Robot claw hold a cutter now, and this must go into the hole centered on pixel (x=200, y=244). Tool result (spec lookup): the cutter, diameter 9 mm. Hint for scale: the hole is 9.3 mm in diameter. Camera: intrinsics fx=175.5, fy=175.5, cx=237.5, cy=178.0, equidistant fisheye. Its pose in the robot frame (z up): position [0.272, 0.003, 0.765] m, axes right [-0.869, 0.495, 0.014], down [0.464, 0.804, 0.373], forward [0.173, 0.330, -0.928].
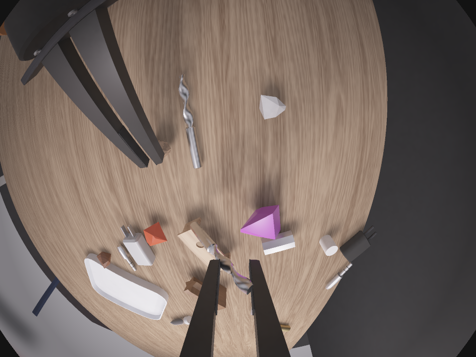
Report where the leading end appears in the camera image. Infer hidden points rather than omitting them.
(193, 225)
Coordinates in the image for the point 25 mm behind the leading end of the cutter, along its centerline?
(205, 240)
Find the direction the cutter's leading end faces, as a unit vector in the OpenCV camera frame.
[-0.57, -0.28, 0.77]
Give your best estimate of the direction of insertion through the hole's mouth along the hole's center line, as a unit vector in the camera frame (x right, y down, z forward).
[-0.01, -0.37, 0.93]
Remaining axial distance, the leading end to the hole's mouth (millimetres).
5 mm
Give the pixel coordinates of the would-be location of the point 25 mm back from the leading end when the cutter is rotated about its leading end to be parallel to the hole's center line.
(188, 243)
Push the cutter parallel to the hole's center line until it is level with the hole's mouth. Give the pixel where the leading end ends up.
(194, 222)
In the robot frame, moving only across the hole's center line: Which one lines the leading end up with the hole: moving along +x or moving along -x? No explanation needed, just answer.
+x
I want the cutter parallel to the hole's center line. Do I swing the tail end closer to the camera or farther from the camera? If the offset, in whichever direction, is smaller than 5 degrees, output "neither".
farther
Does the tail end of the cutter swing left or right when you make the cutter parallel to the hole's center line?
left
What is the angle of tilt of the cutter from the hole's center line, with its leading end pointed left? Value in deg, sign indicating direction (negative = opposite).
+32
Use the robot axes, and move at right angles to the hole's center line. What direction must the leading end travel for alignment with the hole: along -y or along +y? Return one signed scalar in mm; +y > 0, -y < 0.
+27
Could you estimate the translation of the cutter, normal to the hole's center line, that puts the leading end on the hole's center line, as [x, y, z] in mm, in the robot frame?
[13.2, 26.7, 0.0]
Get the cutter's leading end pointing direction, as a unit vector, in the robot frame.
[0.50, -0.26, -0.83]
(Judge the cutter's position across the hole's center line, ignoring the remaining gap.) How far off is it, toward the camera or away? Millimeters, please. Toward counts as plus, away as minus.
+28 mm
